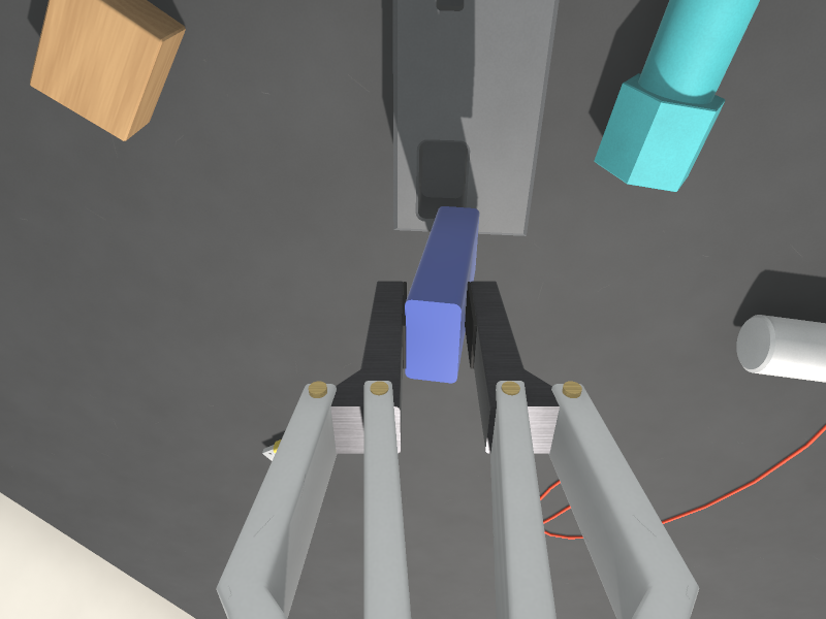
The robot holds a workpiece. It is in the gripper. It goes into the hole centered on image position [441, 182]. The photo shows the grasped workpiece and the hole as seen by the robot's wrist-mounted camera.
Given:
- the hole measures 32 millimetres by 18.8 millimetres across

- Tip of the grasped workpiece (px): (457, 241)
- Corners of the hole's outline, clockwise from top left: (419, 141), (468, 143), (462, 221), (417, 219)
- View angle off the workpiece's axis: 26°
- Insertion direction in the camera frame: [0.07, -0.53, 0.84]

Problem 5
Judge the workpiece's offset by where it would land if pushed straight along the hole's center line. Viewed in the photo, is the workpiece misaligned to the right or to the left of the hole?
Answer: Right

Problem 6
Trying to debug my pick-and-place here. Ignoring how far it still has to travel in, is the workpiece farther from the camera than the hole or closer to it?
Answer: Farther

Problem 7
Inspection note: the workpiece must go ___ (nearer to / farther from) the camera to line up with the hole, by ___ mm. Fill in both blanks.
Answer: Nearer to, 23.4 mm

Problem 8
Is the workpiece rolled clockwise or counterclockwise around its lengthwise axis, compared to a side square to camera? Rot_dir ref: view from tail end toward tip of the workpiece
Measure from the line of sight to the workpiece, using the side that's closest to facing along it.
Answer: Counterclockwise

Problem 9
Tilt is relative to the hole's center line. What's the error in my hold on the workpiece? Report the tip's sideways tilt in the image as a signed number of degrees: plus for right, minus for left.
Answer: 6°

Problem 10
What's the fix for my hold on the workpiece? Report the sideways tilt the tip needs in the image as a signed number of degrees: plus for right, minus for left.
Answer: -6°
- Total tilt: 6°
